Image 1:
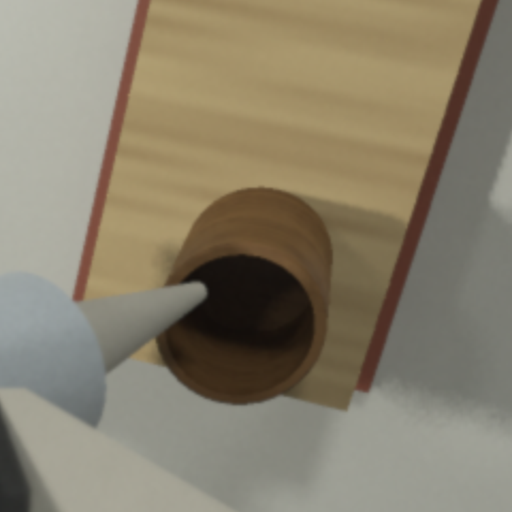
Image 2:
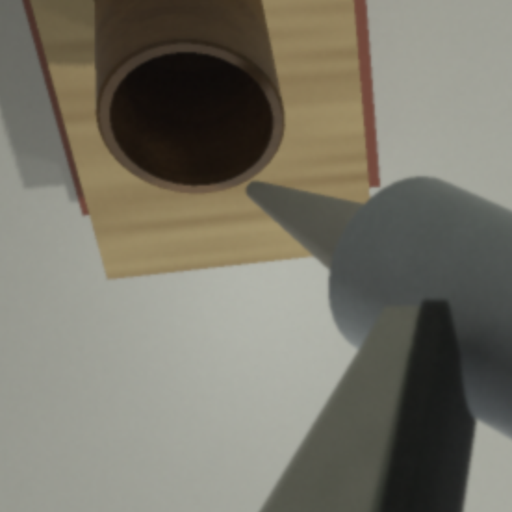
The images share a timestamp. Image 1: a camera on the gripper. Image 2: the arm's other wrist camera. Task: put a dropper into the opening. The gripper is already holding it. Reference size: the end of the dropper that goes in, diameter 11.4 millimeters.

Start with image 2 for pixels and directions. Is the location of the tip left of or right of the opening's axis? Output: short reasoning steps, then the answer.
Tip at [254, 189], opening at [193, 121]
Gap along the axis ≈ 7.4 mm
Pushed straight in, it lands at [248, 155]
Its miss has a component of 50.4 px right
Scale that way ≈ 8.76 px/mm
Offset = 50.4 / 8.76 = 5.8 mm
Answer: right
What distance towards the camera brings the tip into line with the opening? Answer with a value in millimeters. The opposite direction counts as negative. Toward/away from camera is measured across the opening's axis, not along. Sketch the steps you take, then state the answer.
Image 2: tip at [254, 189], opening at [193, 121]
Image 1: tip at [198, 291], opening at [238, 326]
Let g be the gap along the axis, d the offset away from image 2's camera, and s the offset to the right in image 2
s ≈ 5.8 mm
In image 2 it looks 8.0 mm out along the axis: 0.52 g + 0.85 d - 0.03 s = 8.0
In image 1 it looks -2.9 mm out along the axis: 0.29 g - 0.96 d - 0.04 s = -2.9
Solving: g = 7.5 mm, d = 5.0 mm
Answer: 5.0
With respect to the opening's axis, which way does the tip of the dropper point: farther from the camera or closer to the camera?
farther
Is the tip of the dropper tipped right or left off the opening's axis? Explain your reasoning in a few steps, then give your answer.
Tip at [254, 189]
30 mm back along its center line: [416, 273]
If it were straight, that would be at [280, 356]
The difference has a component of 145.3 px right
At about 9.83 px/mm, that's 145.3 / 9.83 = 14.8 mm
Its rear end leans asin(14.8 / 30) = 30° that way, so its tip points left
Answer: left
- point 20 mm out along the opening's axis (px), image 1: [224, 377]
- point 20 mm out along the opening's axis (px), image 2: [204, 220]
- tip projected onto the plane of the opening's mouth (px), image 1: [204, 275]
